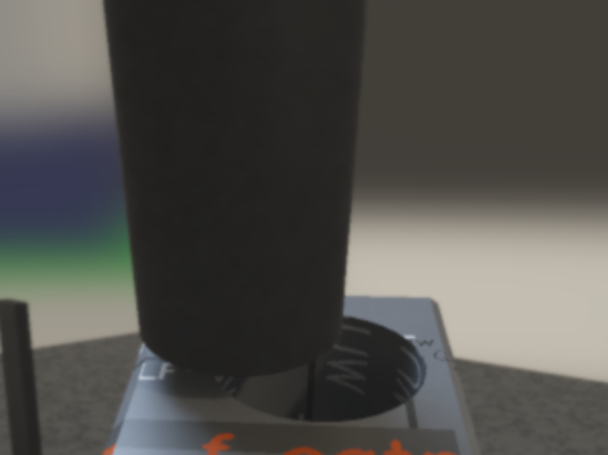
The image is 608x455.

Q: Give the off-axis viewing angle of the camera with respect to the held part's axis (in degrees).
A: 63
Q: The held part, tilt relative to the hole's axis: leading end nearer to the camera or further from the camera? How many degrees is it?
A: 1° nearer
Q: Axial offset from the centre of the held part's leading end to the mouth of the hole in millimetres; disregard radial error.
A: 3.0 mm
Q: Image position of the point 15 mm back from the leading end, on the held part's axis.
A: [238, 179]
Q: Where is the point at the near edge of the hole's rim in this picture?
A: [321, 422]
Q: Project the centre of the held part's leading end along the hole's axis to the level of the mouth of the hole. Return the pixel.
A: [240, 353]
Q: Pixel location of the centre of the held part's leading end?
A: [240, 327]
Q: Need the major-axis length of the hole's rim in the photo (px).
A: 214
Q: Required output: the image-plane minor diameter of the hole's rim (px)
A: 108
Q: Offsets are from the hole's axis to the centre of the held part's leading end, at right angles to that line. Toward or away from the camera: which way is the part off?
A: Away from the camera
